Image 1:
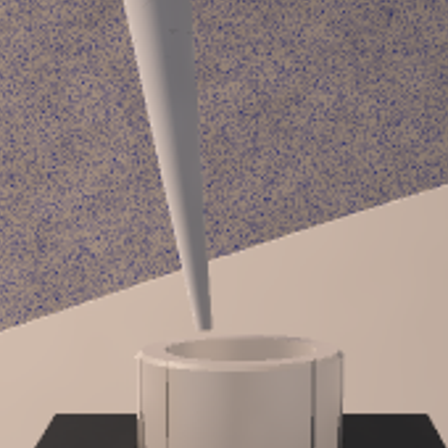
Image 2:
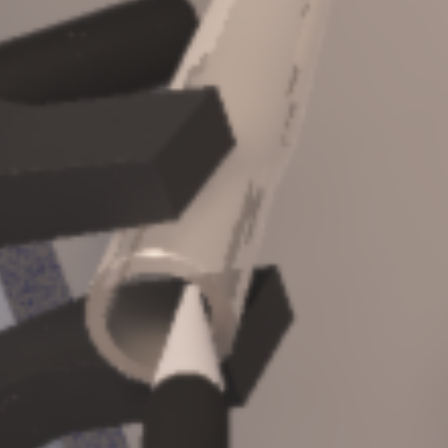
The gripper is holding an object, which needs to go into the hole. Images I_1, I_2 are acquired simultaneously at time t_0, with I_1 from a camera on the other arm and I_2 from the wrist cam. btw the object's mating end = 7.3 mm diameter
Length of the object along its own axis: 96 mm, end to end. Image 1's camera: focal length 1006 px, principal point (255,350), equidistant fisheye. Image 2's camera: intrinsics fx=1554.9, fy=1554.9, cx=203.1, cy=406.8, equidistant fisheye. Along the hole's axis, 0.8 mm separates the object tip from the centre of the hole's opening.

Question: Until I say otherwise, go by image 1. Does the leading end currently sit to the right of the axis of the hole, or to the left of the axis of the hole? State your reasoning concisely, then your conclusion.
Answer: Leading end at (204,330), hole at (240,348)
Gap along the axis ≈ 0.8 mm
Pushed straight in, it lands at (204,339)
Its miss has a component of 35.6 px to the left
Scale that way ≈ 11.46 px/mm
Offset = 35.6 / 11.46 = 3.1 mm
Answer: Left

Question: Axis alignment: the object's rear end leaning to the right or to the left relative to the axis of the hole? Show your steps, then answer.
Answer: Leading end at (204,330)
20 mm back along its center line: (173,117)
If it were straight, that would be at (203,106)
The difference has a component of 31.1 px to the left
At about 11.06 px/mm, that's 31.1 / 11.06 = 2.8 mm
Its rear end leans asin(2.8 / 20) = 8° that way, so its leading end points to the right
Answer: Left

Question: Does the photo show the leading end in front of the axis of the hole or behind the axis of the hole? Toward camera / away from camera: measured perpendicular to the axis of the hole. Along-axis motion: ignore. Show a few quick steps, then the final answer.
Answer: Image 1: leading end at (204,330), hole at (240,348)
Image 2: leading end at (191,290), hole at (159,321)
Let g be the gap along the axis, d the offset away from image 1's camera, and s the offset to the right in image 1
s ≈ -3.1 mm
In image 1 it looks 1.6 mm out along the axis: 0.99 g + 0.15 d = 1.6
In image 2 it looks 2.3 mm across the axis (right is positive): 0.79 d + 0.62 s = 2.3
Solving: g = 0.8 mm, d = 5.3 mm
Answer: Behind

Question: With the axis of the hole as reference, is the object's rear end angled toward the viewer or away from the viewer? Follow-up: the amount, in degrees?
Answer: 12° away

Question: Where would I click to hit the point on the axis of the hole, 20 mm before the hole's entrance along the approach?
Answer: (239,111)

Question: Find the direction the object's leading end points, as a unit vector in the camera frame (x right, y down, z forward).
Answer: [0.15, 0.99, -0.04]

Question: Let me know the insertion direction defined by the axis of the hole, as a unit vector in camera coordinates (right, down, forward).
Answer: [0.00, 0.99, 0.15]

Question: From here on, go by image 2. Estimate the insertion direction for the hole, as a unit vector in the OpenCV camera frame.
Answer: [0.15, -0.53, 0.84]

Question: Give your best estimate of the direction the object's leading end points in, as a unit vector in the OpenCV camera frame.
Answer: [0.00, -0.35, 0.94]

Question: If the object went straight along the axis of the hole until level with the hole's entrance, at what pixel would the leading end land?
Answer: (193,286)
